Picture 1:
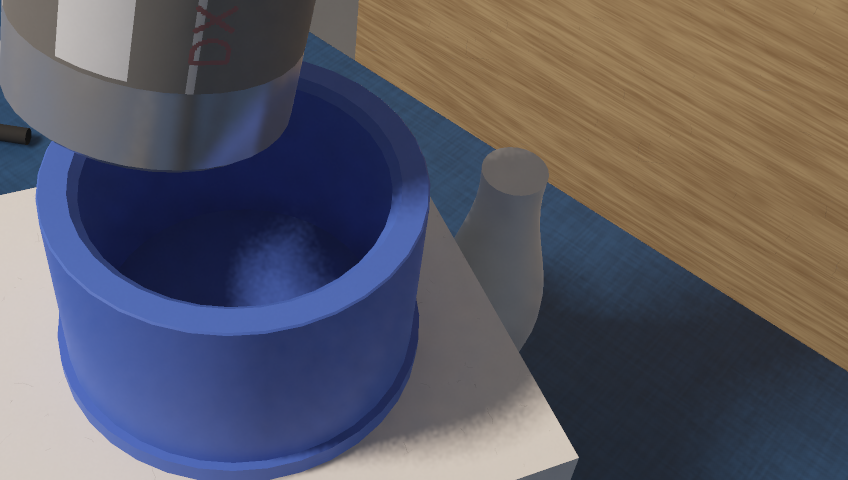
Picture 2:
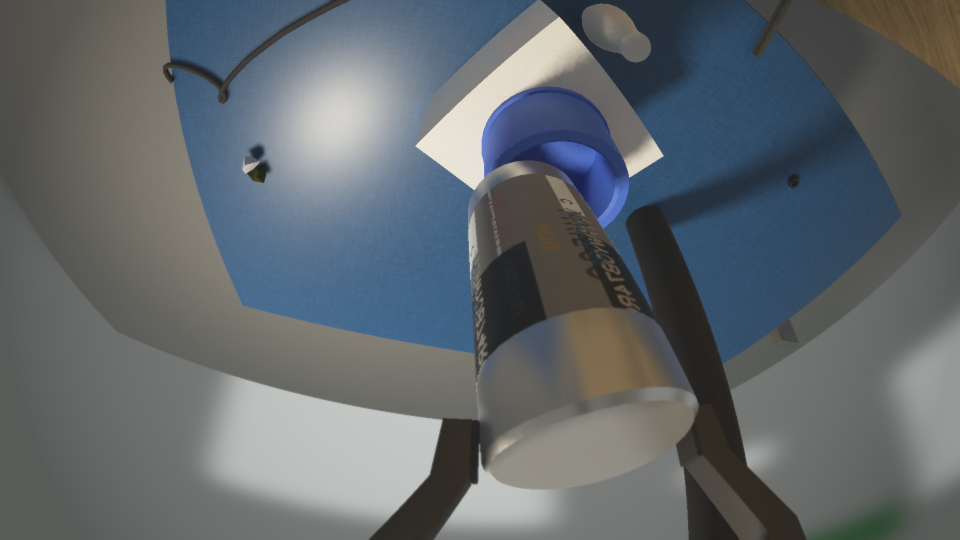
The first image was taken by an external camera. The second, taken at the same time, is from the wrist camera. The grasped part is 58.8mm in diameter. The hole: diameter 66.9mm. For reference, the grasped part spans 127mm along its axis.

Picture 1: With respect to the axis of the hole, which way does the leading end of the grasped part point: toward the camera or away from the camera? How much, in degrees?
toward, 9°
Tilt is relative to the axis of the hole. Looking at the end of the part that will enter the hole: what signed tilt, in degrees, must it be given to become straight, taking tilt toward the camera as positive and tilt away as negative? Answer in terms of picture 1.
-9°
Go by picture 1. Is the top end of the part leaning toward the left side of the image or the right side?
Right side
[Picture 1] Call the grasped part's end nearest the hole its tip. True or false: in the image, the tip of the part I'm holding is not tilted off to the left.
False
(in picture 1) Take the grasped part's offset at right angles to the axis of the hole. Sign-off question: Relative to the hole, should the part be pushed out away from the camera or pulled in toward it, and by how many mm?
In toward the camera, 10.8 mm
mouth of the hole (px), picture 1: (237, 177)
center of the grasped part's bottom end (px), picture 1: (149, 93)
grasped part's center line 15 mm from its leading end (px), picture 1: (157, 30)
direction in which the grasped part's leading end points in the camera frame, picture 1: [-0.25, 0.77, 0.59]
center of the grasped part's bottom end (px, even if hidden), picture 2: (524, 212)
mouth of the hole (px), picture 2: (558, 195)
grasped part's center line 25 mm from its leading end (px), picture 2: (532, 238)
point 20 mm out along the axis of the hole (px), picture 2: (563, 219)
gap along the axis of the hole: 15.5 mm
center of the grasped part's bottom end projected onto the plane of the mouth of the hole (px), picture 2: (522, 193)
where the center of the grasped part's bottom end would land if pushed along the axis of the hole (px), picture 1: (155, 146)
